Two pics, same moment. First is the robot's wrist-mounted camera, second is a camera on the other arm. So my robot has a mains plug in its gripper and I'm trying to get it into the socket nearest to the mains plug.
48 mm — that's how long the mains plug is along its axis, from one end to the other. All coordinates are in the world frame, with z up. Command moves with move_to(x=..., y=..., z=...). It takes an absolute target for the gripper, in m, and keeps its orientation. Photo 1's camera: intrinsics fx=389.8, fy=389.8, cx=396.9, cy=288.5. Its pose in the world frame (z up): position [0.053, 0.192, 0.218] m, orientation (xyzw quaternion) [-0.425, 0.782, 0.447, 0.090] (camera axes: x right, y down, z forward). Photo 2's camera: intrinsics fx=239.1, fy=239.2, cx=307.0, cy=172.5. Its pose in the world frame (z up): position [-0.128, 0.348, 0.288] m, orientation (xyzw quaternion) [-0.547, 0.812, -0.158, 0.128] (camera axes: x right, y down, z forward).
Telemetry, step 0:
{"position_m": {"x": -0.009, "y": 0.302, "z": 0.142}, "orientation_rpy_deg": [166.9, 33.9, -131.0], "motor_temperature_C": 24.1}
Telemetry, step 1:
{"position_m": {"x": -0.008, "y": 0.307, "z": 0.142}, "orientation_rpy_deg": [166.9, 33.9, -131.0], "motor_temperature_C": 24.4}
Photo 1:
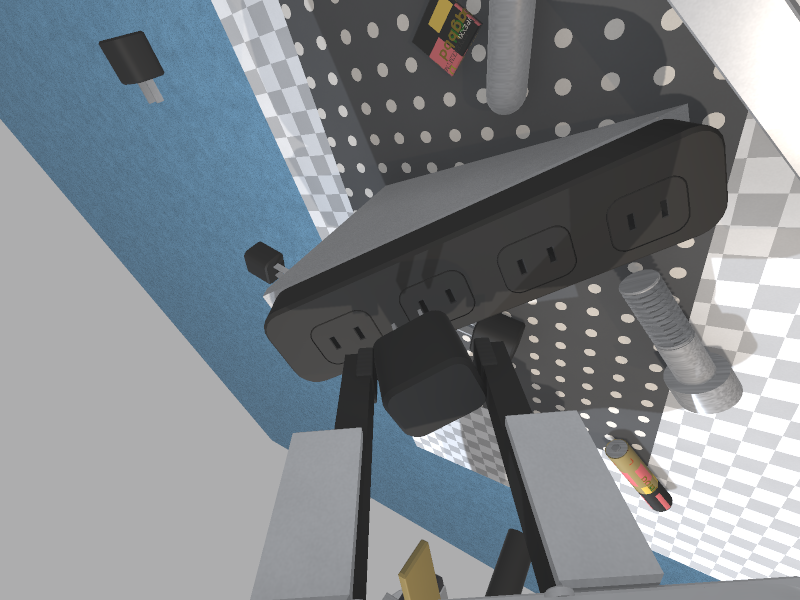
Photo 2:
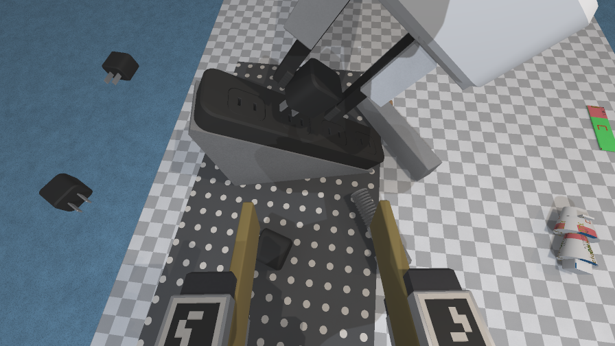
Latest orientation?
[166.9, 33.9, -131.0]

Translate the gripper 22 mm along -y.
move_to(x=-0.008, y=0.285, z=0.142)
